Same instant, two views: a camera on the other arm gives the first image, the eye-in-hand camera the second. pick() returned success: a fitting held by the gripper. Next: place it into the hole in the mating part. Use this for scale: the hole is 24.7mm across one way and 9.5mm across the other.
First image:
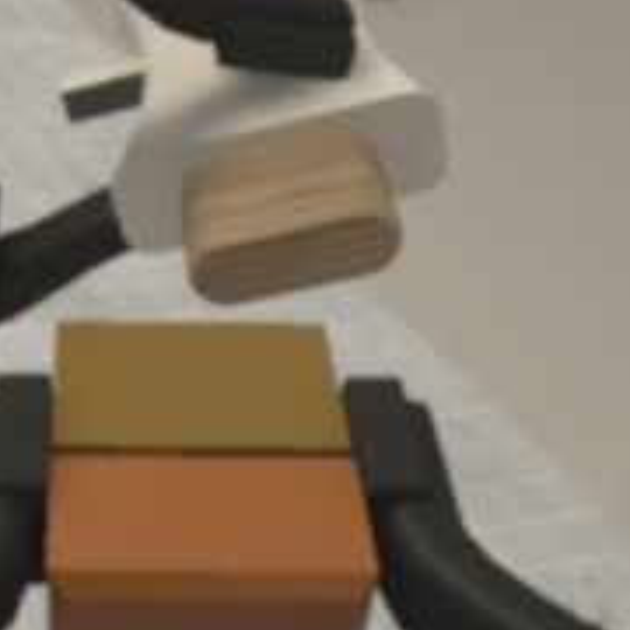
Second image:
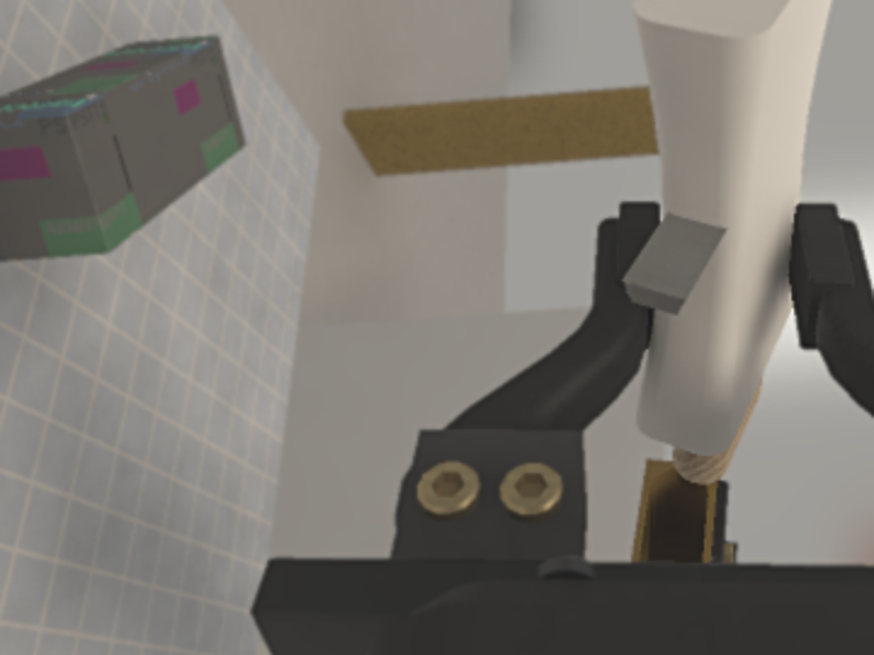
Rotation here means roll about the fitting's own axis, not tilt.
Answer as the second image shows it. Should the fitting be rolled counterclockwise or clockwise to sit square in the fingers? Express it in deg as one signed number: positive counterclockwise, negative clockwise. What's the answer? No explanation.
23

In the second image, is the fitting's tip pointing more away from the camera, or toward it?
Away

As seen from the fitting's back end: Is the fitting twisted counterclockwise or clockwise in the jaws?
Clockwise

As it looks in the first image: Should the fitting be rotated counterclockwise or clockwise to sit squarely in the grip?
Clockwise
